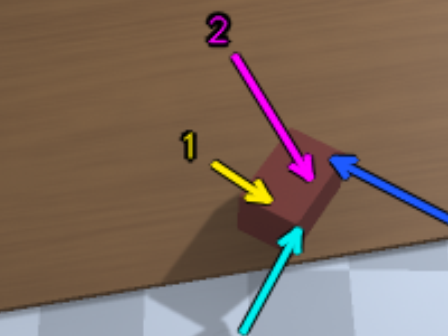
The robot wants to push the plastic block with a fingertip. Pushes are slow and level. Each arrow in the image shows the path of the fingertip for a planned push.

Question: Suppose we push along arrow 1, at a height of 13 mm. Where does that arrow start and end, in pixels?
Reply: From (214, 164) to (267, 199)

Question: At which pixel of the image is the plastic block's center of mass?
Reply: (291, 191)

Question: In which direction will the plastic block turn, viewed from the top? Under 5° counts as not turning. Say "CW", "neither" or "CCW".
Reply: CCW
